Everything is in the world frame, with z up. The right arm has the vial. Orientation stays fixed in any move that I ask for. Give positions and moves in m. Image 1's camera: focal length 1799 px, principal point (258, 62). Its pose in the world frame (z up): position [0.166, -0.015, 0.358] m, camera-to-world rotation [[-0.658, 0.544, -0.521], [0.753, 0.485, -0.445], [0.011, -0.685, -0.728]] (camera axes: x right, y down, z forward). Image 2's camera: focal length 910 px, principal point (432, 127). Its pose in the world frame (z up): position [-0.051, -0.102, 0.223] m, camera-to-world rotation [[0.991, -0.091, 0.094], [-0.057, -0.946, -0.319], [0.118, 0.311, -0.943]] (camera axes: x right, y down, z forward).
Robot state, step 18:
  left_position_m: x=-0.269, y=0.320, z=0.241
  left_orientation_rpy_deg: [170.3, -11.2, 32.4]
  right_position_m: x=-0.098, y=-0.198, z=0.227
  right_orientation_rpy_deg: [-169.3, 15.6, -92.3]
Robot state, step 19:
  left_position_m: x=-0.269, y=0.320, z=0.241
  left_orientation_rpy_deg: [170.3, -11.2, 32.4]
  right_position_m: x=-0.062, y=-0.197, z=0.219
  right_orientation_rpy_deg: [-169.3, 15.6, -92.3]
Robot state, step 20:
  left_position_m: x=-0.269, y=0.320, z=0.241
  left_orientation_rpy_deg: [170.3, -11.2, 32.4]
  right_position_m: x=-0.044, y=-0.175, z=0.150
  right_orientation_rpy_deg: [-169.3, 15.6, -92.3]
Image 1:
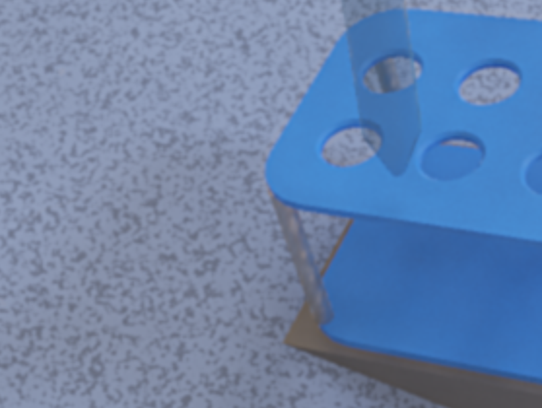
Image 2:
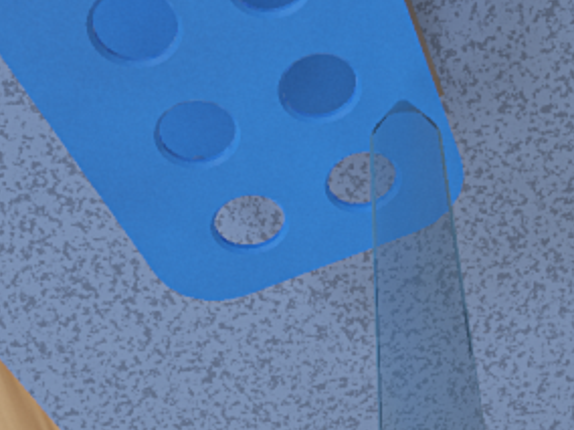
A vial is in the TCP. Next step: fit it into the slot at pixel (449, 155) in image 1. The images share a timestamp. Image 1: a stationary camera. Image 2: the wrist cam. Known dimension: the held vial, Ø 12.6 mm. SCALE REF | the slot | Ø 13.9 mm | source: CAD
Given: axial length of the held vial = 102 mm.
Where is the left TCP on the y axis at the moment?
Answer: 0.320

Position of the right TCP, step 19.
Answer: x=-0.062, y=-0.197, z=0.219
